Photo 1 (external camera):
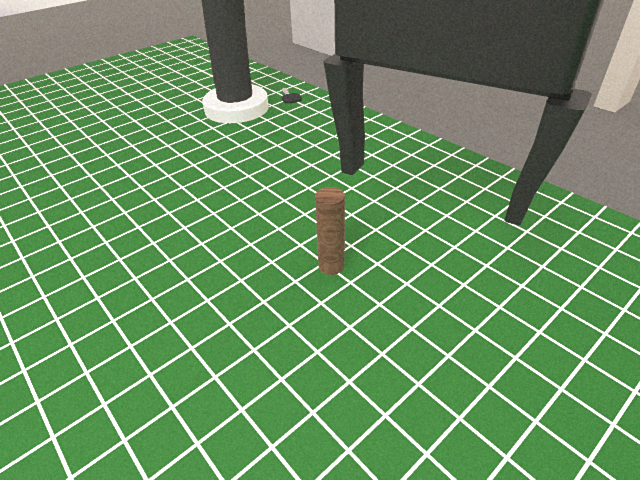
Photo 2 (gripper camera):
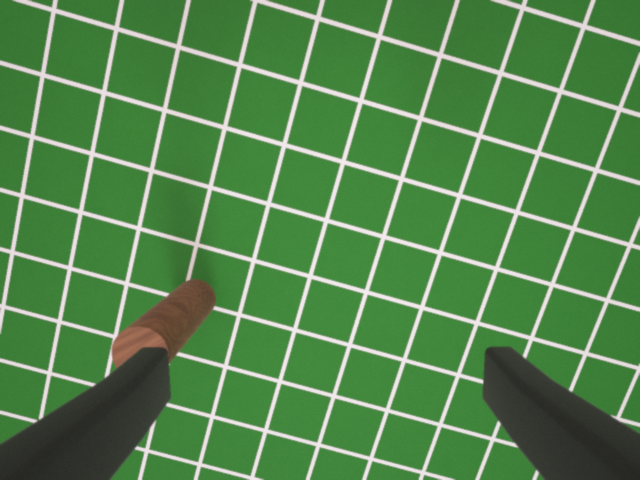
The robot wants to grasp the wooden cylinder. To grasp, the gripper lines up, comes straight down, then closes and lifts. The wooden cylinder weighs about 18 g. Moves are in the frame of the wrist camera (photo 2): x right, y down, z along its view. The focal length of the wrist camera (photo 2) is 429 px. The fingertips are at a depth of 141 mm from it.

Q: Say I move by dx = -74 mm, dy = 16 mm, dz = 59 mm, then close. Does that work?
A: No

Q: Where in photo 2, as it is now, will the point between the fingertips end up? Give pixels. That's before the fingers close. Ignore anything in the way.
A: (166, 368)

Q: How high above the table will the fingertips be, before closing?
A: 46 mm
